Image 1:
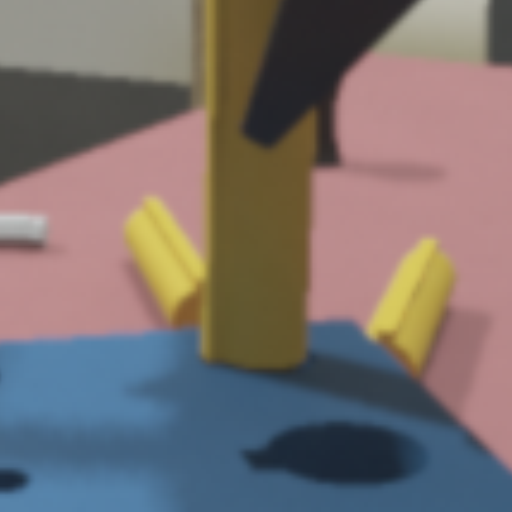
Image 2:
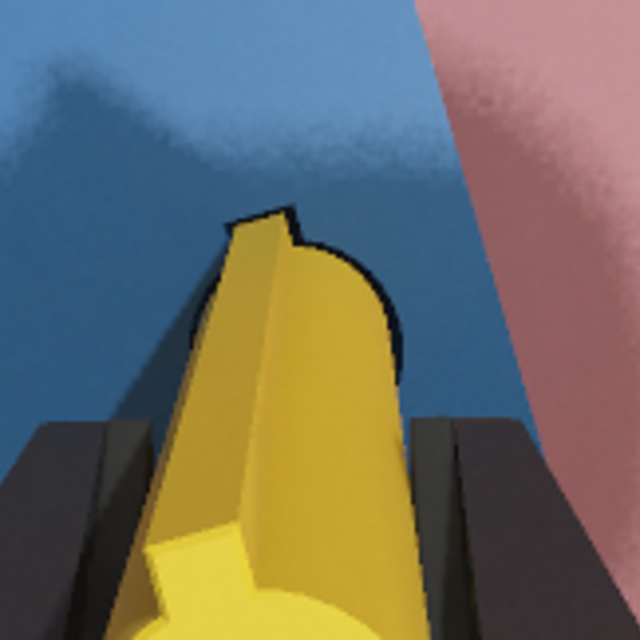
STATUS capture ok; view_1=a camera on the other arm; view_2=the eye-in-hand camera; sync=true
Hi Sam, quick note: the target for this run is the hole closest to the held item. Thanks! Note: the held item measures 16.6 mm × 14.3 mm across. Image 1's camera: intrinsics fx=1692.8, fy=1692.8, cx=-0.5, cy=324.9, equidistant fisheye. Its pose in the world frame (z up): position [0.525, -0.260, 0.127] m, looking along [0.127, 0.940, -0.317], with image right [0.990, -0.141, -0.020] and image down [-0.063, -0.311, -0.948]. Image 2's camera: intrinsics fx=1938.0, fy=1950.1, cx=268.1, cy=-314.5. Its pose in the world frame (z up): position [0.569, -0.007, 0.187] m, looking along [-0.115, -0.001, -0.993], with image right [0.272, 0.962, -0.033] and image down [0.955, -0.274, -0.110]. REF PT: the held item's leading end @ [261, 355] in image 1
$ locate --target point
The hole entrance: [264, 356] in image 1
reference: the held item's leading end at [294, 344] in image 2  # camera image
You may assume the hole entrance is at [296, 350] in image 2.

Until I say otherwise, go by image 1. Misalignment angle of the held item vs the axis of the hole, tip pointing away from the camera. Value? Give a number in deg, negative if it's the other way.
0
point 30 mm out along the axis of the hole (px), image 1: [270, 170]
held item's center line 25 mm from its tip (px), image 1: [266, 201]
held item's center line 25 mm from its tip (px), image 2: [286, 437]
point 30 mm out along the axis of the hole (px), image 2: [286, 467]
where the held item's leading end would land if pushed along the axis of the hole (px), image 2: [294, 343]
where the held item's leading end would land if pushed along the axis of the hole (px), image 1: [261, 356]
